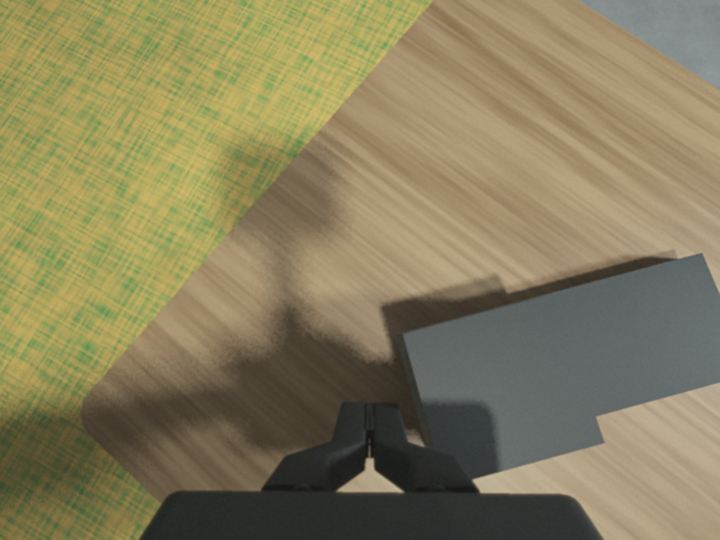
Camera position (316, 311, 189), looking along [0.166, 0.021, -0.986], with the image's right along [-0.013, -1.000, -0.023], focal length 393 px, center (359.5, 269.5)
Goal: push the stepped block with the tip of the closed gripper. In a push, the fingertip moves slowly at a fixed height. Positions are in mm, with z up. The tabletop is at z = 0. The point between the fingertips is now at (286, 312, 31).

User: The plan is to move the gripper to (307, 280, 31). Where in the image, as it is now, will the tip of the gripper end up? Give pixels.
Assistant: (450, 359)

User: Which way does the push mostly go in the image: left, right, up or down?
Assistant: right

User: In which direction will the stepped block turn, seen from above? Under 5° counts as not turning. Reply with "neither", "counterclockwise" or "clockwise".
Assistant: clockwise
